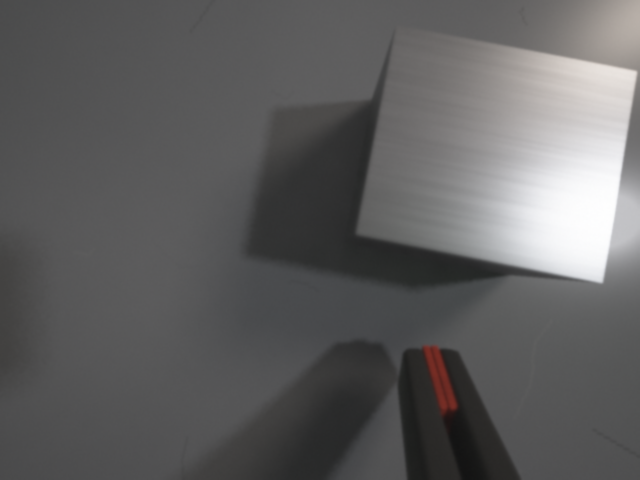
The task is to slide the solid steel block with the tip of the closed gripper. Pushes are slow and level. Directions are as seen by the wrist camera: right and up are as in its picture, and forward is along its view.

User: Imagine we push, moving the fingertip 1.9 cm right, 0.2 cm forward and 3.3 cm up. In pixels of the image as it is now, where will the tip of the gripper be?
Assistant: [511, 210]

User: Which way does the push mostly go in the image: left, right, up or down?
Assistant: up

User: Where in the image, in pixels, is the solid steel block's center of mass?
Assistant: [463, 172]

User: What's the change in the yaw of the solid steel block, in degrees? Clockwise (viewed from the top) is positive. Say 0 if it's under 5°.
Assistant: -28

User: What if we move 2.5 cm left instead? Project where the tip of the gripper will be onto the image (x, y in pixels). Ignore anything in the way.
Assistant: [310, 364]

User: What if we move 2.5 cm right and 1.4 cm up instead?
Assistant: [541, 297]

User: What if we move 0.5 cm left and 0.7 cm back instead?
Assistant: [409, 375]

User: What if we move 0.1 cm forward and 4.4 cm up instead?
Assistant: [424, 157]
